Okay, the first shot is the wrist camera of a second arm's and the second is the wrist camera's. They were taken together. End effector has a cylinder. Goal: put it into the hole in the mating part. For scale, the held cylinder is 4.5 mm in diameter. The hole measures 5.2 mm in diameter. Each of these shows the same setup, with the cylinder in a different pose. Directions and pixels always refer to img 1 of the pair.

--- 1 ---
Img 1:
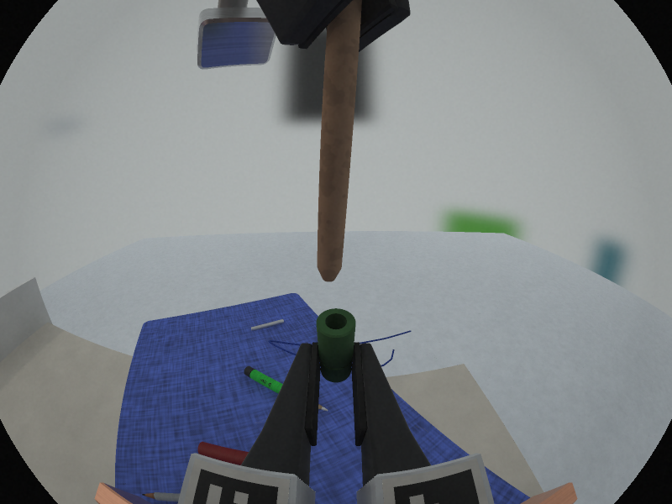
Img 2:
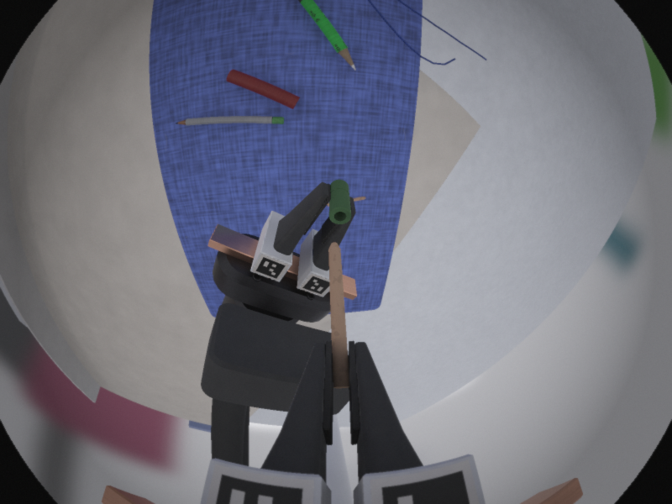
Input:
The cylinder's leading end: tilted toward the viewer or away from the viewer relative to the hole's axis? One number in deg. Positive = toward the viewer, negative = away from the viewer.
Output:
-1
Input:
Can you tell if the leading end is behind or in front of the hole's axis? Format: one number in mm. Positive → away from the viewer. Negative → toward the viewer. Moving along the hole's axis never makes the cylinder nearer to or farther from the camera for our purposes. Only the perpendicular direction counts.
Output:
-2.5
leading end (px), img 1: (328, 277)
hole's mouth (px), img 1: (335, 321)

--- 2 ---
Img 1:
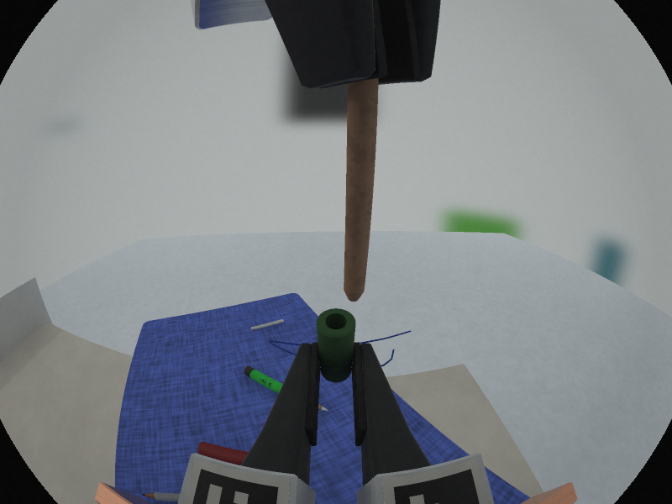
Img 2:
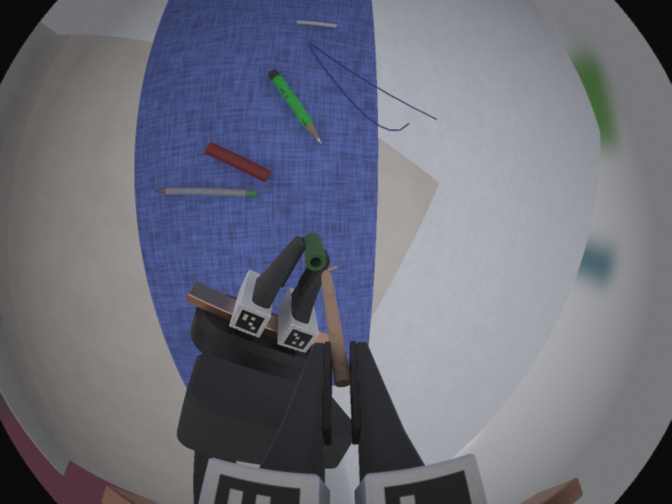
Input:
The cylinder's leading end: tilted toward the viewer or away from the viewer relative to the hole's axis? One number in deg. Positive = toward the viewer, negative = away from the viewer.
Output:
-3
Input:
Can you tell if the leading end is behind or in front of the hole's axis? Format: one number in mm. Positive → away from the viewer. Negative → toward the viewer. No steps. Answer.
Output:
1.1
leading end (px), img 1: (353, 297)
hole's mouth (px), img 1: (335, 321)
